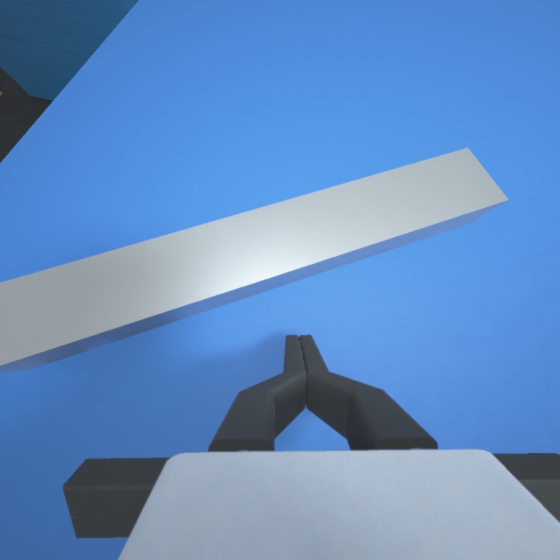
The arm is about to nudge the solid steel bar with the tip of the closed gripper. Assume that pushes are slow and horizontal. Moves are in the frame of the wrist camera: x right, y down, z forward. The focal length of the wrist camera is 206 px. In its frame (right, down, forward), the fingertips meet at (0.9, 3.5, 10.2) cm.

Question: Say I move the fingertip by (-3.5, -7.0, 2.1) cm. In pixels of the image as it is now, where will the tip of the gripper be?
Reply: (237, 221)

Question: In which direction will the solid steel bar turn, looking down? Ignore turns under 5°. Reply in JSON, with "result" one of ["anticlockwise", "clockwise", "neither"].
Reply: {"result": "clockwise"}
